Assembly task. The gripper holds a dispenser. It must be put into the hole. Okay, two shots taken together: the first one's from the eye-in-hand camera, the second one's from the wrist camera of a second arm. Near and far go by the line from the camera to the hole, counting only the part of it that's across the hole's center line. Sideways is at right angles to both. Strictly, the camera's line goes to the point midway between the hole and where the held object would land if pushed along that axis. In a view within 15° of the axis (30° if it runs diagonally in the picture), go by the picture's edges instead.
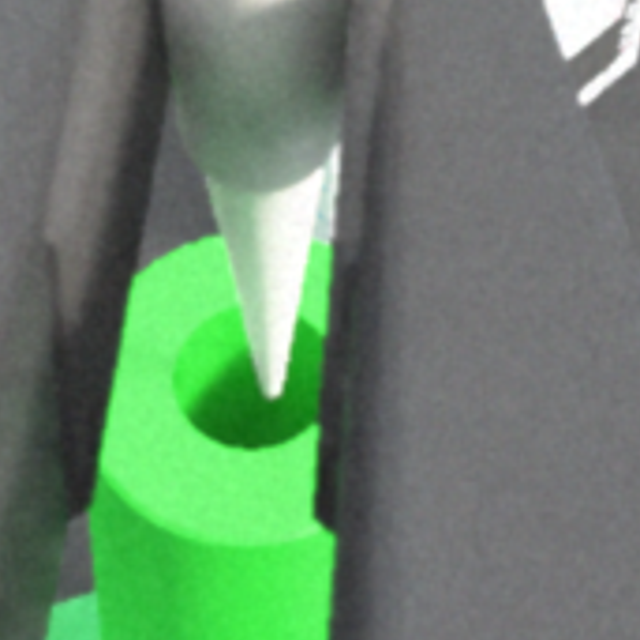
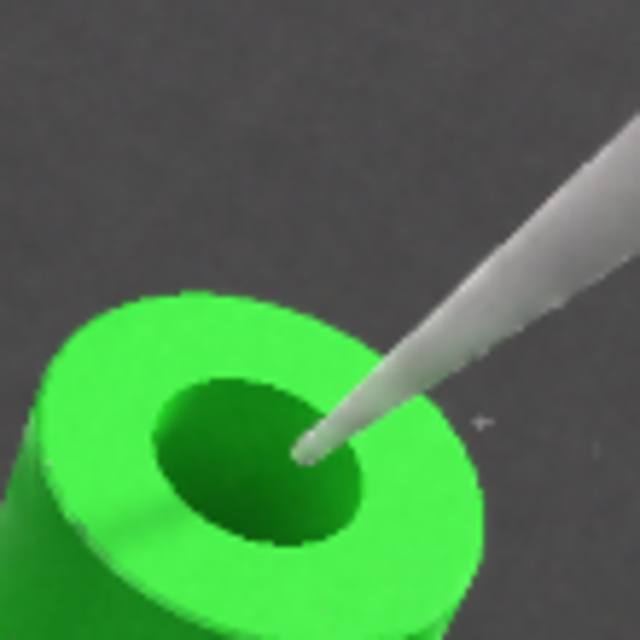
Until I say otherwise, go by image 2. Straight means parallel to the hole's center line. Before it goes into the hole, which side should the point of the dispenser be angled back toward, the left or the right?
It should be angled back toward the right.
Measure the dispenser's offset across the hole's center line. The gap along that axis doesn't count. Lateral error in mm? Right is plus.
2.2 mm
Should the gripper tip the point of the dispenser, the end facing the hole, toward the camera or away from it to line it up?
Toward the camera
